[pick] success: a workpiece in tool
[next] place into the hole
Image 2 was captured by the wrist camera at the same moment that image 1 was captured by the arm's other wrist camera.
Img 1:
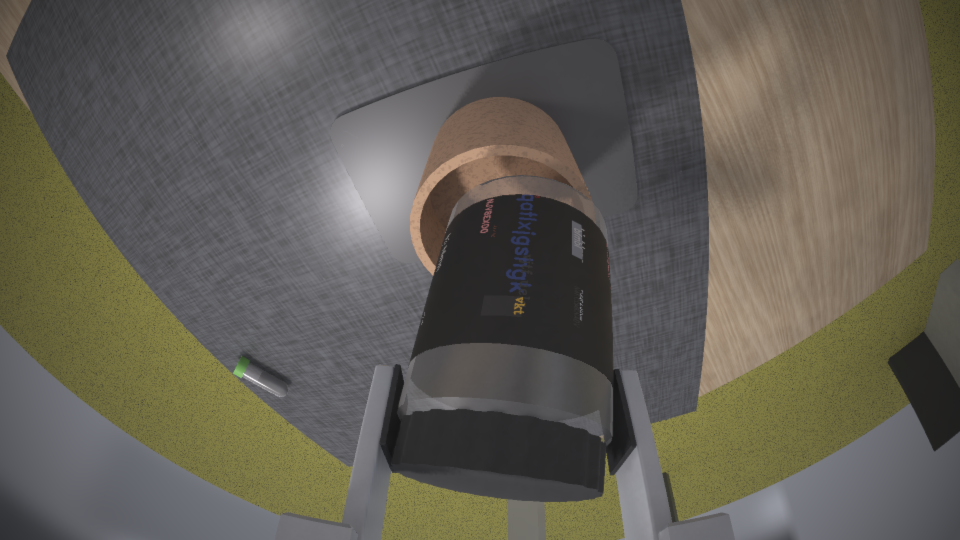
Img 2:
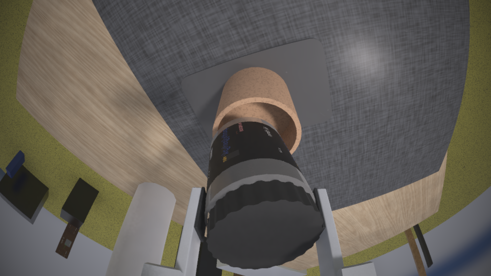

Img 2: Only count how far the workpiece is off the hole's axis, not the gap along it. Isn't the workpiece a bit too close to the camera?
No

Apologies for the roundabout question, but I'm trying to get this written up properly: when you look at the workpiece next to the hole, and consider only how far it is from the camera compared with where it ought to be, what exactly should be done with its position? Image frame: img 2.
Move it closer to the camera

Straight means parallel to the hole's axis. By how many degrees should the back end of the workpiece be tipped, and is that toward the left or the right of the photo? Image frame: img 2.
8°, toward the left.

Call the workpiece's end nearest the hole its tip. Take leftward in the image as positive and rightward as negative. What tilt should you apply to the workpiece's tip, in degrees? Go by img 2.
-8°

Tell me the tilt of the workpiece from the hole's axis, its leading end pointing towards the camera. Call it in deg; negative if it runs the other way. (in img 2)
-13

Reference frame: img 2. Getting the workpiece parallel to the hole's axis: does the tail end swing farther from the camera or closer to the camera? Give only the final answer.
Farther
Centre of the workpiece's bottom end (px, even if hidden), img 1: (527, 233)
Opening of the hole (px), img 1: (503, 233)
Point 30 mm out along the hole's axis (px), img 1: (505, 286)
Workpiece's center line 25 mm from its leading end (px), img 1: (521, 292)
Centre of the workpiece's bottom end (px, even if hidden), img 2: (246, 149)
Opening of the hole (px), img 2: (257, 137)
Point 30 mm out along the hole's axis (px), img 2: (257, 165)
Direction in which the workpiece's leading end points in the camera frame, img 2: [-0.10, -0.43, 0.90]
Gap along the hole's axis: 8.4 mm
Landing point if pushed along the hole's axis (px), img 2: (246, 142)
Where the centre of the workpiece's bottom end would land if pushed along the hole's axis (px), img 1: (526, 221)

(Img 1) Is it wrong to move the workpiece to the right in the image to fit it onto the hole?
Yes

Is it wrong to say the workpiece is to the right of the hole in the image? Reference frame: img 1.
No
